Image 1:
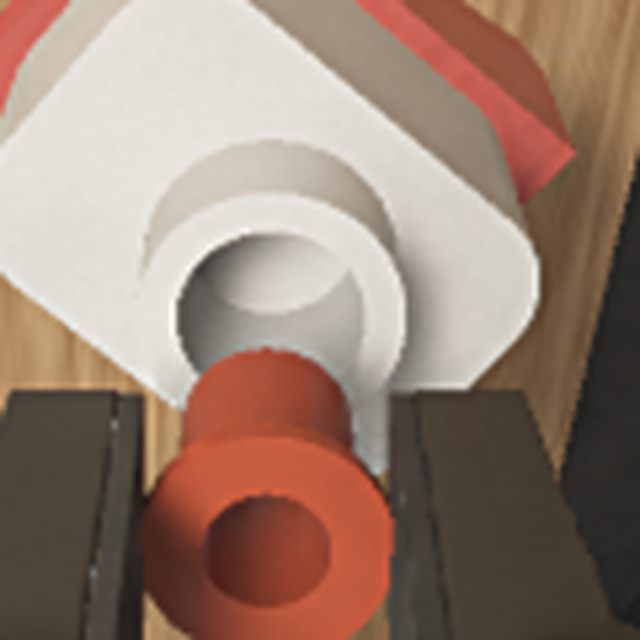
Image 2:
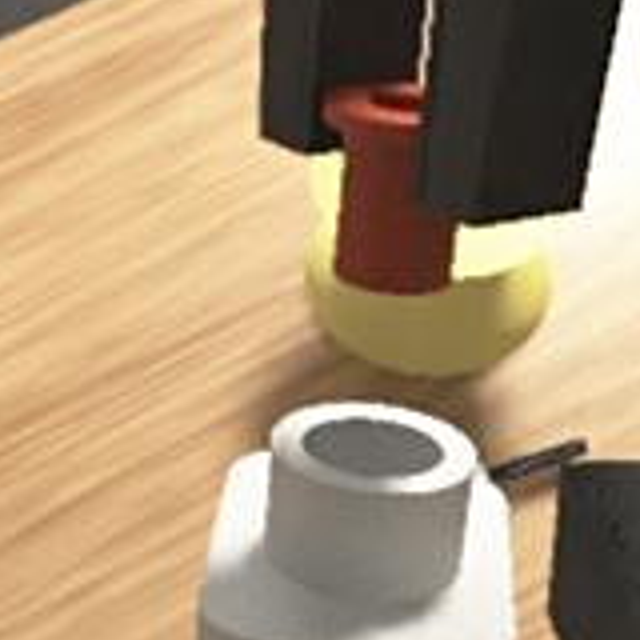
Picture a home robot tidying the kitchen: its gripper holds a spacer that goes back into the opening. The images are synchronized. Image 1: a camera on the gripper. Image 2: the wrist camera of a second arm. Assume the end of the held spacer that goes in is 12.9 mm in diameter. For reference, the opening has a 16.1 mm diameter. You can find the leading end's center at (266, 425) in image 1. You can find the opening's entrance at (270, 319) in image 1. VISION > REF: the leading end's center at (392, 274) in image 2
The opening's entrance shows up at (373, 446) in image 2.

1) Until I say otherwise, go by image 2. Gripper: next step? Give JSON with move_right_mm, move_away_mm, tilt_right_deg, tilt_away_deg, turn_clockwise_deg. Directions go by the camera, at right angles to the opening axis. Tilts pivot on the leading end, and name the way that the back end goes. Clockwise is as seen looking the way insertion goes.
{"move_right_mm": 0.0, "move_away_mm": -0.4, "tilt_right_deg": 0, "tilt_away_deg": 0, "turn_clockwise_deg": 0}
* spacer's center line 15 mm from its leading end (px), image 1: (266, 524)
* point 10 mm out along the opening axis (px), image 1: (270, 371)
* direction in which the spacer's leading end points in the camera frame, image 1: [0.00, -0.39, 0.92]
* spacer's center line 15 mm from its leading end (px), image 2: (406, 138)
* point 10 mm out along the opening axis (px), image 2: (382, 363)
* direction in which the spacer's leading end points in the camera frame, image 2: [-0.05, 0.92, 0.38]
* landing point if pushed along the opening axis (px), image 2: (373, 444)
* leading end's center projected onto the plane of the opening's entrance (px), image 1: (266, 316)
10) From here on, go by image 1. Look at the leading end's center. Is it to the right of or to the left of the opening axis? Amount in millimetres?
0 mm
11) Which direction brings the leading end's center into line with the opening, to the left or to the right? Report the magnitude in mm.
0 mm
